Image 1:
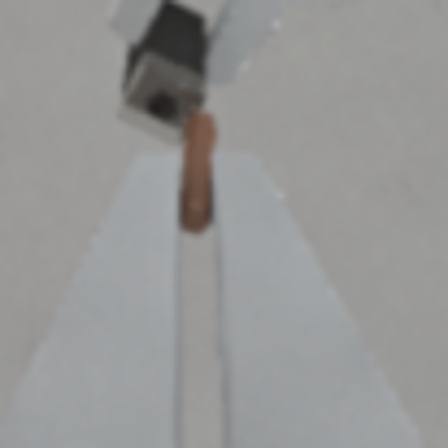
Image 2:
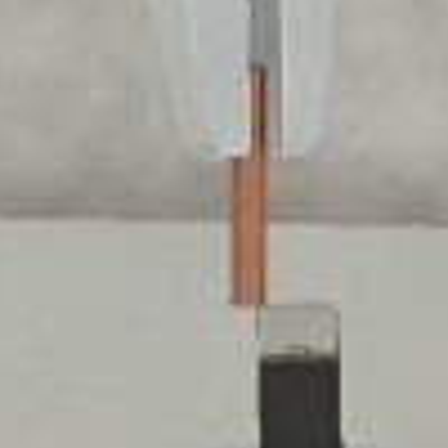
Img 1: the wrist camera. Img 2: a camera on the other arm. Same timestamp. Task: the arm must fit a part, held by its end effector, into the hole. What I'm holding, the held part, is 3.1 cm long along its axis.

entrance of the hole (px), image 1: x=162, y=108
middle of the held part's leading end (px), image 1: x=201, y=123
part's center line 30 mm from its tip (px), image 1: x=195, y=216
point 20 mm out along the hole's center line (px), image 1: x=158, y=168
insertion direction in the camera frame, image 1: [0.01, -0.29, 0.96]
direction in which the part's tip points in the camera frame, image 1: [0.04, -0.27, 0.96]
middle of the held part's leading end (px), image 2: x=247, y=305
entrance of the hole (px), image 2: x=296, y=305
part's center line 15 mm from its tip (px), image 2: x=248, y=190
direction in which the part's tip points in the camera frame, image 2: [-0.01, 1.00, 0.04]
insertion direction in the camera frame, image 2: [0.03, 1.00, 0.04]
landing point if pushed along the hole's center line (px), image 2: x=247, y=307
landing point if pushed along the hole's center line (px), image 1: x=201, y=123
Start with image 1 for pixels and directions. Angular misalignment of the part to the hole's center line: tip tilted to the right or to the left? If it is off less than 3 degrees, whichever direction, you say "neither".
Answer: neither
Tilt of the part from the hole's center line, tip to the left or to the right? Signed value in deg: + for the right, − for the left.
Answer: +2
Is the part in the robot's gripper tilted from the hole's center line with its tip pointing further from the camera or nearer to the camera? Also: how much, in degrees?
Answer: further, 1 degree
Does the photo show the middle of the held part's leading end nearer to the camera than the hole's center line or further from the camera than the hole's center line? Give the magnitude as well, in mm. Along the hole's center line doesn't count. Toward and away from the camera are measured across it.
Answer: further, 2.1 mm
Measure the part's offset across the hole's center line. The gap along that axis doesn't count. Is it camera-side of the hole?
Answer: No.
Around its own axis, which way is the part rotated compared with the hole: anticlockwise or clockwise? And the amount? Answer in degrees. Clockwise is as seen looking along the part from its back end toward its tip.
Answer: Can't tell exactly from this view: probably between 10 degrees clockwise and 25 degrees anticlockwise. A closer look or another angle would help.
